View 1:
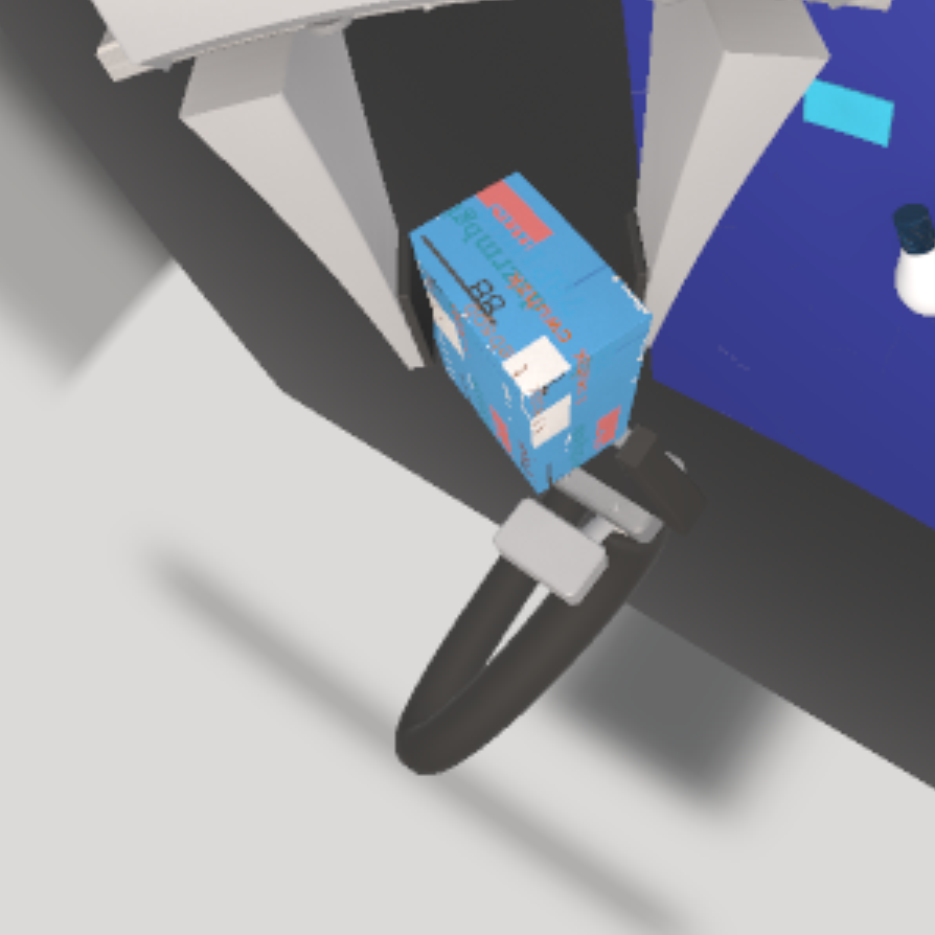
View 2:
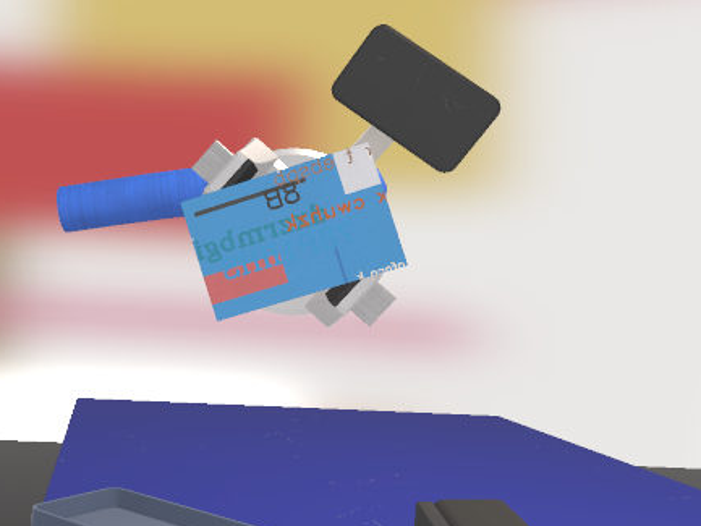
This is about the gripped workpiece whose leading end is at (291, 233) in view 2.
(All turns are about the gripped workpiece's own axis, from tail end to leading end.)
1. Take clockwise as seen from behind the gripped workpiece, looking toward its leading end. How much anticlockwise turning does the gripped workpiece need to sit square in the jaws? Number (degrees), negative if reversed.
-31
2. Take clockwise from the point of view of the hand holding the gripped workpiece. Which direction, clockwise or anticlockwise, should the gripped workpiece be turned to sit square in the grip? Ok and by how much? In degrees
31° clockwise
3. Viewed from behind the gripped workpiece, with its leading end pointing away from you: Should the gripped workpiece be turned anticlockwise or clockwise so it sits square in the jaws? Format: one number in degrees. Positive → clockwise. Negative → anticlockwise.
31
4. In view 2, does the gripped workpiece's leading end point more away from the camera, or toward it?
Toward
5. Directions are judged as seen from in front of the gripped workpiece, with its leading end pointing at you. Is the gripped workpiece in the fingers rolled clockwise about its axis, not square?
Yes
